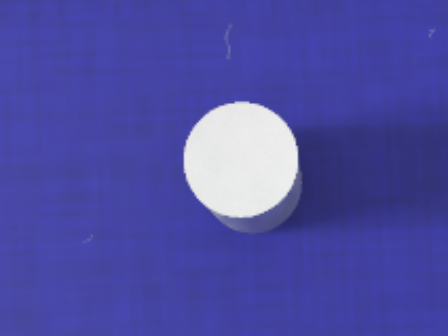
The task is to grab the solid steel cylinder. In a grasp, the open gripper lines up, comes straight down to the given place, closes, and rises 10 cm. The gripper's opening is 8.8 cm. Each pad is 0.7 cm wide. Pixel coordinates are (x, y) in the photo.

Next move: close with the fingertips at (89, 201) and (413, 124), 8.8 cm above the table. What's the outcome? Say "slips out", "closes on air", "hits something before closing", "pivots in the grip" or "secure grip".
secure grip
